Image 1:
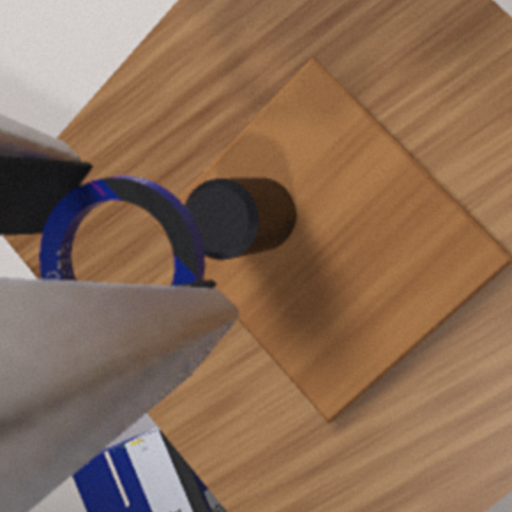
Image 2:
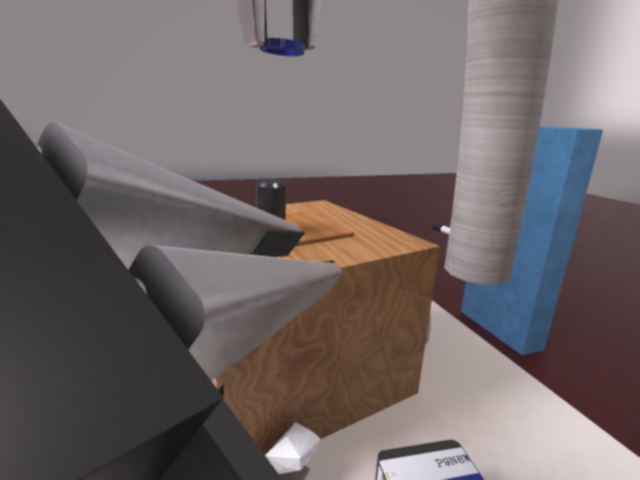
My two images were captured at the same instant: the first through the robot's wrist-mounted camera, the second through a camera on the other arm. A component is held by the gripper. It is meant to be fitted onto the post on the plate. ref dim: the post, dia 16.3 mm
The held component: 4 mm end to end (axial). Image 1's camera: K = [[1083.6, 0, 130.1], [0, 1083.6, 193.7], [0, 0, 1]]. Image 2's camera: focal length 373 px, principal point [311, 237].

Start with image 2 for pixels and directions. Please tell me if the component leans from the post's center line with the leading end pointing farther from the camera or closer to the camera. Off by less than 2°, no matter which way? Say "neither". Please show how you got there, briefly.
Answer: If it were straight, the component would be seen about 97° from end-on
It's seen about 100° from end-on
Its back end leans 100 - 97 = 3° farther from the camera, so its leading end points closer to the camera
Answer: Closer
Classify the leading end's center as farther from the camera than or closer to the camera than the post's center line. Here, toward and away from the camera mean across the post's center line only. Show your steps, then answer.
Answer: Image 2: leading end at [282, 52], post at [270, 181]
Image 1: leading end at [126, 258], post at [217, 219]
Let g be the gap along the axis, d the offset away from image 2's camera, and s the offset to the right in image 2
s ≈ 6.0 mm
In image 2 it looks 65.7 mm out along the axis: 0.98 g + 0.18 d = 65.7
In image 1 it looks 13.0 mm out along the axis: 0.36 g - 0.91 d - 0.19 s = 13.0
Solving: g = 65.2 mm, d = 10.2 mm
Answer: Farther
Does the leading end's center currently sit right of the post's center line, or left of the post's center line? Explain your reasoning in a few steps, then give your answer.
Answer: Leading end at [282, 52], post at [270, 181]
Gap along the axis ≈ 64.9 mm
Pushed straight on, it lands at [281, 178]
Its miss has a component of 10.8 px right
Scale that way ≈ 1.81 px/mm
Offset = 10.8 / 1.81 = 6.0 mm
Answer: Right
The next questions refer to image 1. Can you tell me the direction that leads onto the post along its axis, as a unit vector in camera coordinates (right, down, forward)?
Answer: [0.43, -0.02, 0.90]
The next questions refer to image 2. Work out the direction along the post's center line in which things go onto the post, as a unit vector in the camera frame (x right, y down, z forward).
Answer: [-0.03, 0.95, 0.32]
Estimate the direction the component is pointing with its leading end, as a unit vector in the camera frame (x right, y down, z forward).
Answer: [-0.09, 0.96, 0.28]
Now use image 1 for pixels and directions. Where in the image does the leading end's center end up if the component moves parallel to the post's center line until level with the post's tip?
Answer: [272, 233]
